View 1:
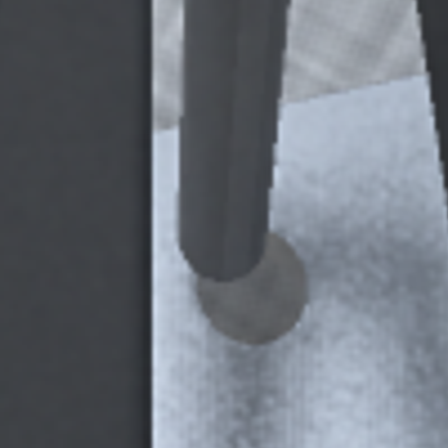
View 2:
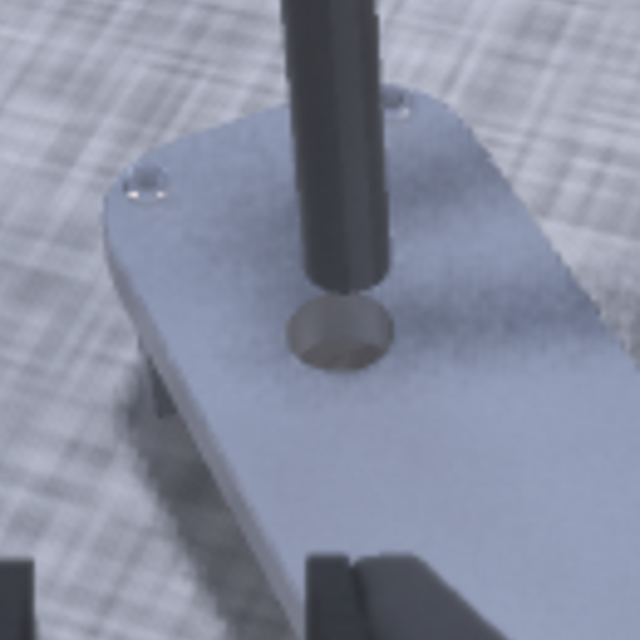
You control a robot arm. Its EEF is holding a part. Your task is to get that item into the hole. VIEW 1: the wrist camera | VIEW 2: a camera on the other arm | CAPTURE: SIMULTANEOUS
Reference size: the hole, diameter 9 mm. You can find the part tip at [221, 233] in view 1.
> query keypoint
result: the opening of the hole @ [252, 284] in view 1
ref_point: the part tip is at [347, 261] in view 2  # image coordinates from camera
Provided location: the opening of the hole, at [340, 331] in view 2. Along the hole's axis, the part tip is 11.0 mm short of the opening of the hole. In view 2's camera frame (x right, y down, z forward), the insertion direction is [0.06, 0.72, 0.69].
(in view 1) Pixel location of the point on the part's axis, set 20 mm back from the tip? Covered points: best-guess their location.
[229, 114]
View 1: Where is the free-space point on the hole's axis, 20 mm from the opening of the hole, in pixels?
[262, 177]
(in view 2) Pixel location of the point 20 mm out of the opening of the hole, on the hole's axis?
[329, 157]
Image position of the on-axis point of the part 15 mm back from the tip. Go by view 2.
[337, 124]
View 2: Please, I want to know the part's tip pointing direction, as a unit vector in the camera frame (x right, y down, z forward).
[0.06, 0.72, 0.69]
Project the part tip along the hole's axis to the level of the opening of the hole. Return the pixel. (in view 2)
[352, 355]
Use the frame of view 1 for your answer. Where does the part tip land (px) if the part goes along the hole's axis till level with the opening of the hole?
[217, 290]
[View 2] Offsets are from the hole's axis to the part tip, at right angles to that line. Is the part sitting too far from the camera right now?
No
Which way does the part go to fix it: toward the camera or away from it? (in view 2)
Away from the camera, 2.7 mm.
